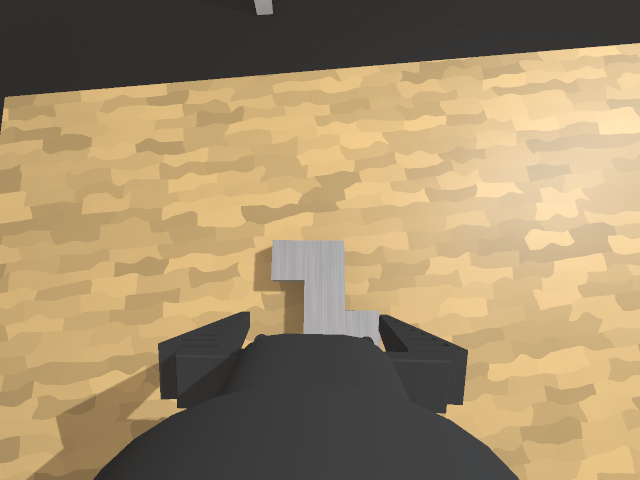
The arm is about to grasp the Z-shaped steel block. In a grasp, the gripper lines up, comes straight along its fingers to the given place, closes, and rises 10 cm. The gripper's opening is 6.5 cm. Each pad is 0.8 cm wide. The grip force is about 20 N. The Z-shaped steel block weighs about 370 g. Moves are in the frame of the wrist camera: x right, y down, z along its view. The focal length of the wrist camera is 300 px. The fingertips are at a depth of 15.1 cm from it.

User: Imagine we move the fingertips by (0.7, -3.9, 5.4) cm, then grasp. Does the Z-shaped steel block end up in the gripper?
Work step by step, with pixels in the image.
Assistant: Open fingertips: (278, 241) and (373, 243)
Their height above the table: 1.5 cm
Way in: a finger hits the Z-shaped steel block at (278, 247).
Answer: No.

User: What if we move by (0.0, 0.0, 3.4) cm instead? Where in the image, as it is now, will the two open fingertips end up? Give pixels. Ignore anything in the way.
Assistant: (262, 304) and (368, 307)

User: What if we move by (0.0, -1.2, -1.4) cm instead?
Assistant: (242, 300) and (384, 304)
